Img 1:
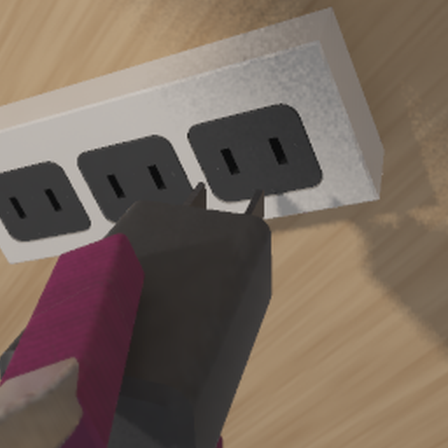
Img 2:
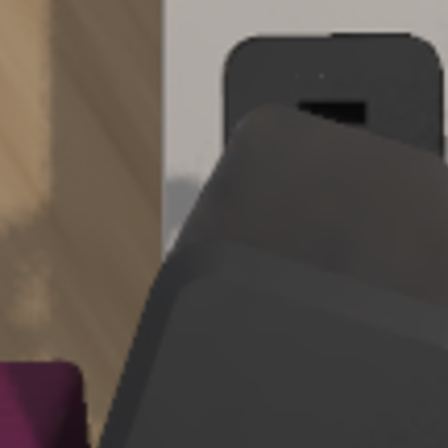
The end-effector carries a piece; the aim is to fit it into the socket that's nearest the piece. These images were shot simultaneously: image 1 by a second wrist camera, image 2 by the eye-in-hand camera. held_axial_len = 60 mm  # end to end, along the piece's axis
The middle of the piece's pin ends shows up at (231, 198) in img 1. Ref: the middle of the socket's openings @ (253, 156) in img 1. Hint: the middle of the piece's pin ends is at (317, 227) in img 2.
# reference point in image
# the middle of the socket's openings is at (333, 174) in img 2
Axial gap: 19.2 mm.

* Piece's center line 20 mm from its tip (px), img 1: (199, 253)
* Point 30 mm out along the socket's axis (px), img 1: (218, 237)
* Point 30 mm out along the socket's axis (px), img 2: (279, 255)
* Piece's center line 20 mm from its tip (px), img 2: (303, 296)
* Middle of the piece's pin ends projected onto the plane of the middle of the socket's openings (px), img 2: (347, 178)
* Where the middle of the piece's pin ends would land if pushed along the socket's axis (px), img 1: (253, 150)
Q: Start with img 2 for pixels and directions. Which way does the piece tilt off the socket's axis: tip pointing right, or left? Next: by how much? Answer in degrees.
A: 6 degrees left
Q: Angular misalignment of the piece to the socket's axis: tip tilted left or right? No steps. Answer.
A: Left
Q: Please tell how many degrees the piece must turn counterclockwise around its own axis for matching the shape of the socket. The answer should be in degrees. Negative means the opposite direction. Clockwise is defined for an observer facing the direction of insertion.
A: 19
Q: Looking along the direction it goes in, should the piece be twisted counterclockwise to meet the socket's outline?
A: Yes.
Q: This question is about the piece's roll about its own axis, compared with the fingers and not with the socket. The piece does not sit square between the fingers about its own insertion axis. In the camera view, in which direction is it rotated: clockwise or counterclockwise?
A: Clockwise
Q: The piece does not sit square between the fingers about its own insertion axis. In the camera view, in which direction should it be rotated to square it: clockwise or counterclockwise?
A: Counterclockwise
